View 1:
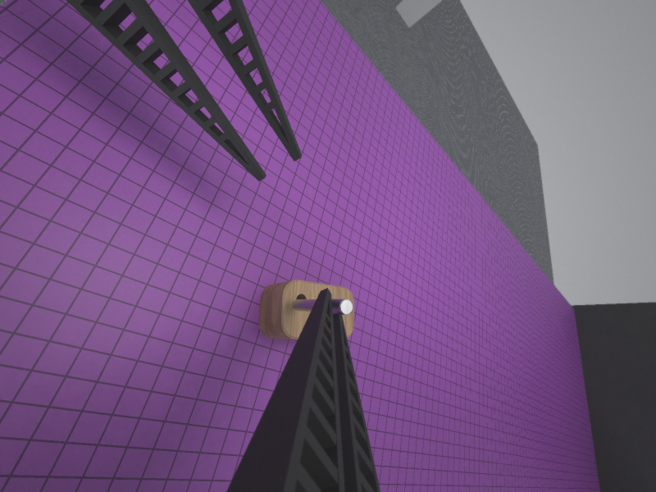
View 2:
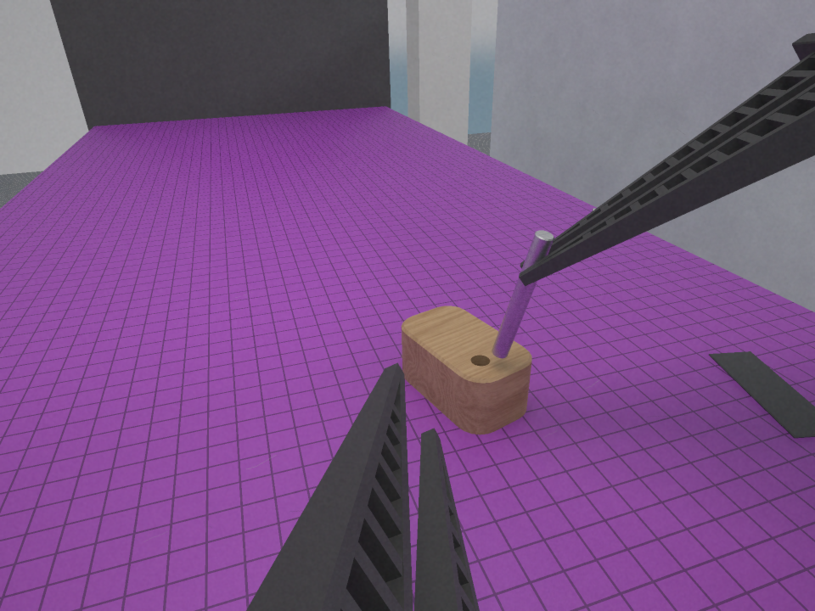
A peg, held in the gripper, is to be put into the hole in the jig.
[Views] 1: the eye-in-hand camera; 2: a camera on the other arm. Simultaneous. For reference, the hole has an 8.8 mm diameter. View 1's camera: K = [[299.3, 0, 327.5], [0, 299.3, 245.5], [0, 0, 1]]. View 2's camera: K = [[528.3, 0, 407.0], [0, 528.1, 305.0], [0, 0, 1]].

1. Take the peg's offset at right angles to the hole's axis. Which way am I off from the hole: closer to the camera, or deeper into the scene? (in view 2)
Closer to the camera.

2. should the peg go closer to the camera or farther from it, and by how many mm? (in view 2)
farther from the camera, 3.0 mm

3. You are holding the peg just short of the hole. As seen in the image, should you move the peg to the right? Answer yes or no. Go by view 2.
No

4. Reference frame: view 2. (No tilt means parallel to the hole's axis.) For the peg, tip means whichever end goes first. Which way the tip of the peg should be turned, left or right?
It should be turned to the right.

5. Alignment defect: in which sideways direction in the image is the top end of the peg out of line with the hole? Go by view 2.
Right

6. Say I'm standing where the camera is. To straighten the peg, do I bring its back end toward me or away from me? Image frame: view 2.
Away
